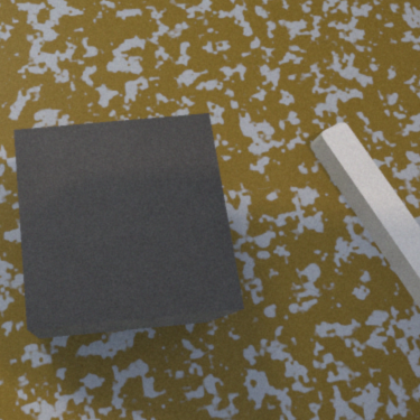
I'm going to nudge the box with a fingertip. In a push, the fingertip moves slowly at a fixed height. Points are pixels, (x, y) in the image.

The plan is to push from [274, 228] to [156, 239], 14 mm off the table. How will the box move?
It slides along with almost no turn.
